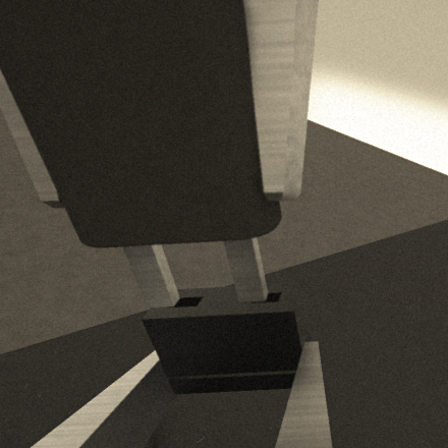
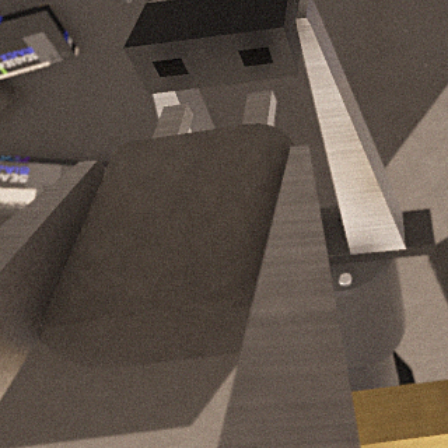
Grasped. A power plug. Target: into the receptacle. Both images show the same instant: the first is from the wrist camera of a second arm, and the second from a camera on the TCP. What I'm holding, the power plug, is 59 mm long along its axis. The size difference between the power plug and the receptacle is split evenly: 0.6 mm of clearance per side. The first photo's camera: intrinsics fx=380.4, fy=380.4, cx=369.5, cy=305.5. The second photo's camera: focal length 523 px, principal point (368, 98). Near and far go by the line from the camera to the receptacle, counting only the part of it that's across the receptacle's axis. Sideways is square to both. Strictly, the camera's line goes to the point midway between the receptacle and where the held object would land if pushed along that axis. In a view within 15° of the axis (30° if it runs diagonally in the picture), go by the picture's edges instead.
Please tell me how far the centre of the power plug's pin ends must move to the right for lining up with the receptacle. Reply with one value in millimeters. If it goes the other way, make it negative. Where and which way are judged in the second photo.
-4.3
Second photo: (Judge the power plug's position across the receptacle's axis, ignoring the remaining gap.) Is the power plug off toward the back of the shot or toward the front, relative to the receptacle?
Toward the back
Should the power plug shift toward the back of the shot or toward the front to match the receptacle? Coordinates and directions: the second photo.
Toward the front
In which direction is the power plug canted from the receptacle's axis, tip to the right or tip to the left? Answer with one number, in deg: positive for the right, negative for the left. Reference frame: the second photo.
0
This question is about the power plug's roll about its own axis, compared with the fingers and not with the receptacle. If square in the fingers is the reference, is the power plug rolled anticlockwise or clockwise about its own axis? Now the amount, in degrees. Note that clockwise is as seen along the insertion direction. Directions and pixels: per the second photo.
5 deg anticlockwise
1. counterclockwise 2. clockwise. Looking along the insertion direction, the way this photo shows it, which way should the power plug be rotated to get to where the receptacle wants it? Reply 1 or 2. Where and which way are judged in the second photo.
2
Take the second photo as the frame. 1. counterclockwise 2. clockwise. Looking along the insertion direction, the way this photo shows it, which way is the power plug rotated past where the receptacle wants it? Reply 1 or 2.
1
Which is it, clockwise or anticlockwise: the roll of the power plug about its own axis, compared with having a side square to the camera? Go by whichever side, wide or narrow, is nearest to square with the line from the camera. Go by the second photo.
anticlockwise
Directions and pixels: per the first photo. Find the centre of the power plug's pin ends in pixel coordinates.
(209, 301)
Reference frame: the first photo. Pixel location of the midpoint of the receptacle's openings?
(226, 299)
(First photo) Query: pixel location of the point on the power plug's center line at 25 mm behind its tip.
(179, 201)
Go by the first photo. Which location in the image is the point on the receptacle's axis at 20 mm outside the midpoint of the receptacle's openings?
(206, 230)
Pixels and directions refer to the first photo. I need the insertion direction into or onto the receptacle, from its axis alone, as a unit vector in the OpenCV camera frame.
[0.05, 0.85, 0.53]
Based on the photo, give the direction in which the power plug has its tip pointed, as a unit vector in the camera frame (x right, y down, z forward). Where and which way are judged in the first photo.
[0.04, 0.85, 0.52]
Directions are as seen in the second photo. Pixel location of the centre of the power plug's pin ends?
(220, 102)
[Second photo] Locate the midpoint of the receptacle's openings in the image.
(213, 62)
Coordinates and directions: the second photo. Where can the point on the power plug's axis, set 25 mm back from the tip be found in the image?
(201, 180)
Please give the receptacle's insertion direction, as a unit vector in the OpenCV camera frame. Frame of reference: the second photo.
[-0.04, -0.68, 0.73]
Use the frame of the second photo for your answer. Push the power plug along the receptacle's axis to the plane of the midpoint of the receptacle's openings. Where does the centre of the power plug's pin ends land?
(223, 89)
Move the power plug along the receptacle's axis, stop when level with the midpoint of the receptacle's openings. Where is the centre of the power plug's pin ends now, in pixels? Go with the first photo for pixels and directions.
(214, 318)
